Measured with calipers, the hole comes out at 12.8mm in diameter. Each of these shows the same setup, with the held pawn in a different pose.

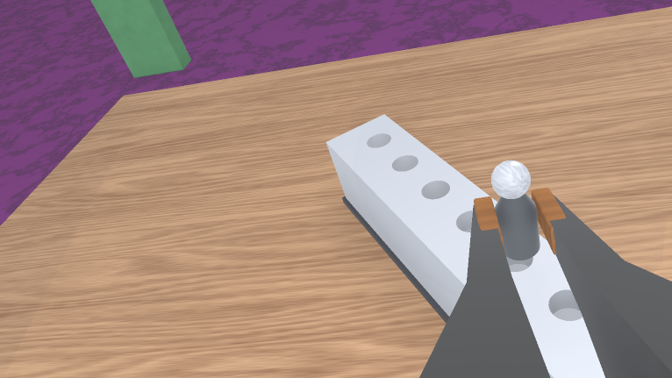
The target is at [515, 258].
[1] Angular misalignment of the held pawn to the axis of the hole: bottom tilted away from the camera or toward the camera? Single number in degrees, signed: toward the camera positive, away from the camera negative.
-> -4

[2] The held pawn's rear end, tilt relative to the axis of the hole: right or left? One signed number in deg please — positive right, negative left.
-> -1

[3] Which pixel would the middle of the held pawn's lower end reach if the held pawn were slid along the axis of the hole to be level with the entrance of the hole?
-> [526, 294]

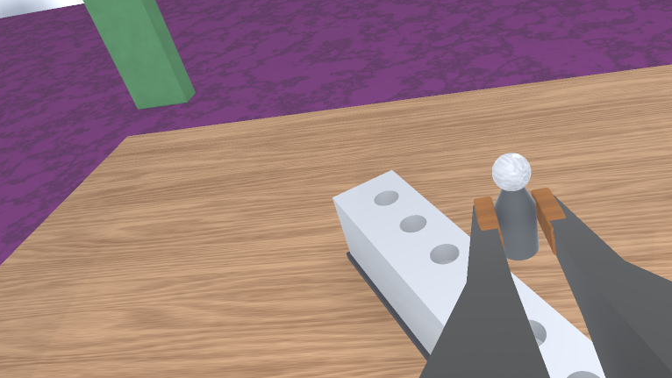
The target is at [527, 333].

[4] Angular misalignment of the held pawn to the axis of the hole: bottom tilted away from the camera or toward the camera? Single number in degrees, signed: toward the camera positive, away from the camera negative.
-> 0

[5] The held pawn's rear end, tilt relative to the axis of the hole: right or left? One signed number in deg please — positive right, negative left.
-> 0

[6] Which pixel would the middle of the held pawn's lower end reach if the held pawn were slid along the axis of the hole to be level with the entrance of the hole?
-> [527, 333]
